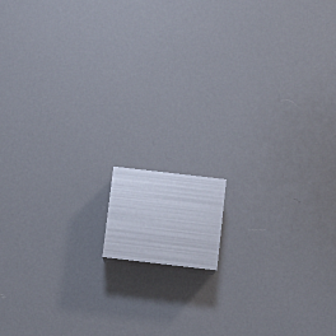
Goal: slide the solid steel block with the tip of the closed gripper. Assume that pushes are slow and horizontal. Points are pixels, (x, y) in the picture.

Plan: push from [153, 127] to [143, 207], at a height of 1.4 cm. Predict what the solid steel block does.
It slides, and turns counterclockwise by about 25° (seen from above).

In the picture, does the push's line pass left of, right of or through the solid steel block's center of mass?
Left of it

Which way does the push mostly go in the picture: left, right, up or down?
down
